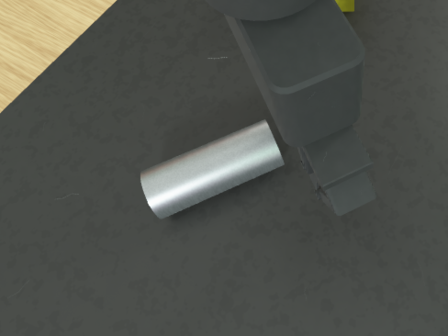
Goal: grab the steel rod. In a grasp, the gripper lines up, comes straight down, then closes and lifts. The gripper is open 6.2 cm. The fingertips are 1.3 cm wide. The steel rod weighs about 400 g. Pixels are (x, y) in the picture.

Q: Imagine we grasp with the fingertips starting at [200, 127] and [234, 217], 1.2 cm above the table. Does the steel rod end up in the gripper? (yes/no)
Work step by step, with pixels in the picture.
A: Way in: clear.
The fingers overlap it by 1.8 cm from their tips.
Width at the pads: 2.8 cm
Once gripped, the pads press on it head-on.
Weight: about 400 g
Center of mass: [215, 167], 0.0 cm horizontally from the middle of where it's gripped
The pads can hold that.
Answer: yes
